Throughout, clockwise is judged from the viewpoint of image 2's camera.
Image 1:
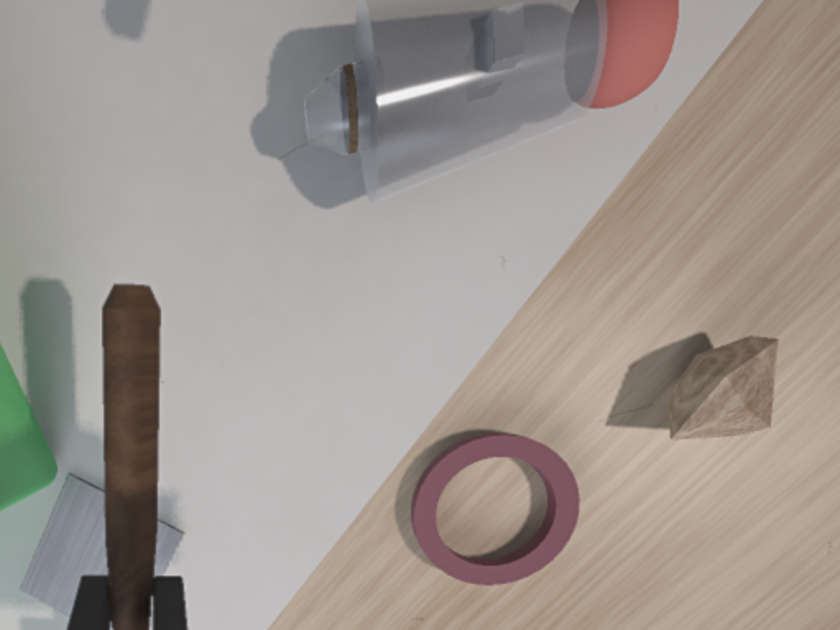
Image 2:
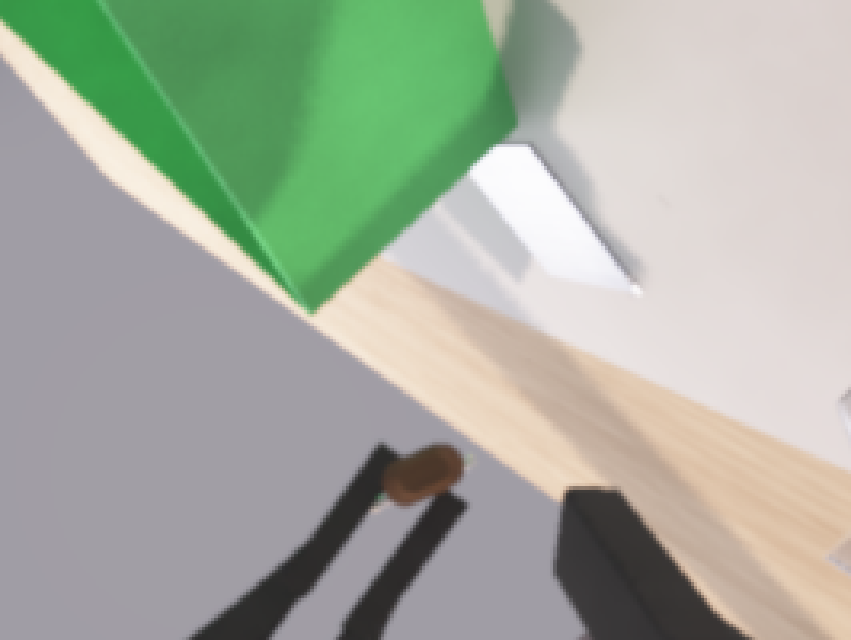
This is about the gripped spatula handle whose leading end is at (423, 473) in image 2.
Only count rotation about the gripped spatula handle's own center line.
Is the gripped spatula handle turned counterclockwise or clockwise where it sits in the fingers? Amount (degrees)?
Clockwise, 29 deg
